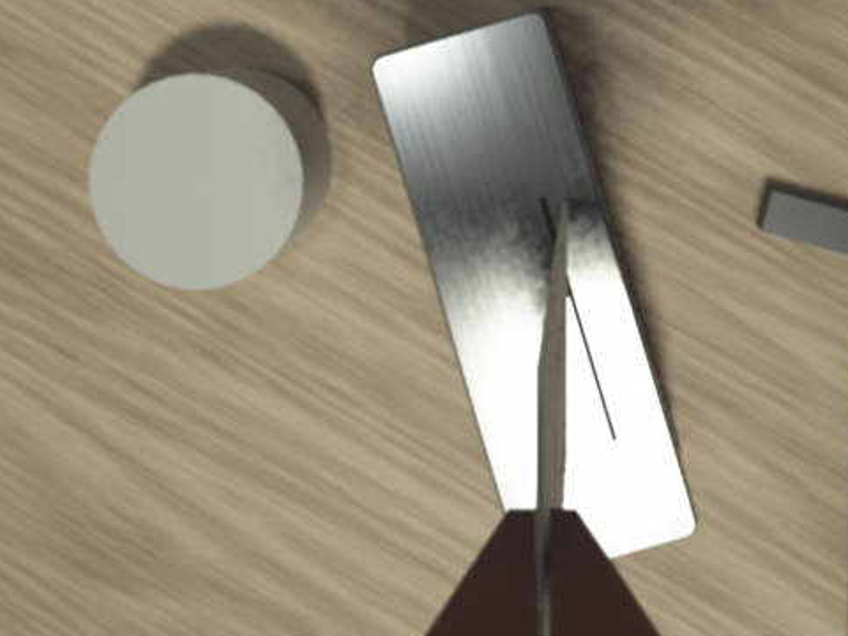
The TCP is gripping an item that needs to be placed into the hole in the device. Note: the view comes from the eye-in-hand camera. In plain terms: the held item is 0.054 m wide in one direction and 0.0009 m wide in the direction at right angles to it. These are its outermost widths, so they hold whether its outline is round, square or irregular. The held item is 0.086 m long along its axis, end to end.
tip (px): (565, 329)
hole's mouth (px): (578, 319)
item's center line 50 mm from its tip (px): (554, 449)
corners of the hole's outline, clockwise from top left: (540, 202), (546, 200), (617, 436), (610, 438)
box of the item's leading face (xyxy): [563, 207, 567, 451]
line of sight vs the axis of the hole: 19 degrees
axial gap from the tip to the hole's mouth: 4.2 mm
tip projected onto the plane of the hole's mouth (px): (565, 322)
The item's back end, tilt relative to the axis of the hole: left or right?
left
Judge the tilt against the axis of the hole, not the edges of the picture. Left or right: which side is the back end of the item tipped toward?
Left
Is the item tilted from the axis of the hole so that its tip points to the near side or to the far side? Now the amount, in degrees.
0 degrees
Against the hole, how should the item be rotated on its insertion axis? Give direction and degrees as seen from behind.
Anticlockwise 17°
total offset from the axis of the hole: 2.9 mm
